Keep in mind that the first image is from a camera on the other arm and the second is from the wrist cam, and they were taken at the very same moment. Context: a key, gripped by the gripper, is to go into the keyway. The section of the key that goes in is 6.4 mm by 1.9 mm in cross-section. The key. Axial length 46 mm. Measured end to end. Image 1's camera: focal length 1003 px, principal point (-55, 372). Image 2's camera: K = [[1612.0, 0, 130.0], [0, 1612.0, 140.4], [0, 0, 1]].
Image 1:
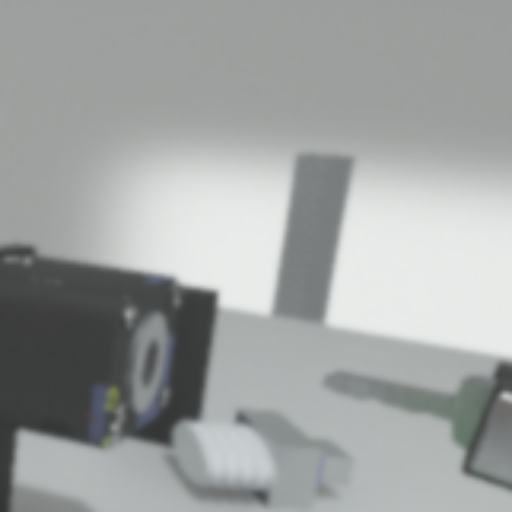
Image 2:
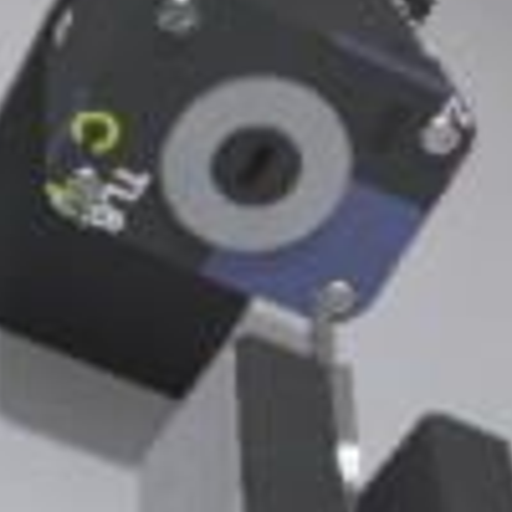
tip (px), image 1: (324, 381)
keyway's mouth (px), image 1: (150, 363)
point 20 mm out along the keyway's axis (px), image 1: (230, 378)
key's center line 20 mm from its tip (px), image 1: (416, 401)
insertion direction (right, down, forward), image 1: [-0.87, -0.19, 0.45]
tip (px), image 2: (319, 302)
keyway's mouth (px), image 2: (256, 166)
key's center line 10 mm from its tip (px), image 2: (321, 345)
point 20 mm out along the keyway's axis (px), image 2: (276, 236)
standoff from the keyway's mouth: 41.2 mm
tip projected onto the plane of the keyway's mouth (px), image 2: (269, 146)
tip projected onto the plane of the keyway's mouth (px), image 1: (152, 349)

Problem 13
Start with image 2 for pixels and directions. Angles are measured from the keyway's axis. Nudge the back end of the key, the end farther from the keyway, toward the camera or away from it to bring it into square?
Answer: Away from it

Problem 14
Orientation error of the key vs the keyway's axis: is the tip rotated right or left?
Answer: right

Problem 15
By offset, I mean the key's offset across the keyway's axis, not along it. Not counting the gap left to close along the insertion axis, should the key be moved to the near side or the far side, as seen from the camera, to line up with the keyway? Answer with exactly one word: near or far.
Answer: far

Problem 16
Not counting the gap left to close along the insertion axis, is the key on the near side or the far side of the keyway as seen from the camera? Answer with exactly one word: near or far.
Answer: near

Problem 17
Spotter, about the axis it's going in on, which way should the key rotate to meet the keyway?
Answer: Clockwise

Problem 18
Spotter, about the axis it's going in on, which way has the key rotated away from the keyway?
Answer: Counterclockwise

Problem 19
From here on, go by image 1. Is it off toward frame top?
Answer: Yes

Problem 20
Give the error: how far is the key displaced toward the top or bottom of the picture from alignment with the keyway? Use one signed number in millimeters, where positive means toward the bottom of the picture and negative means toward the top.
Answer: -3.4 mm
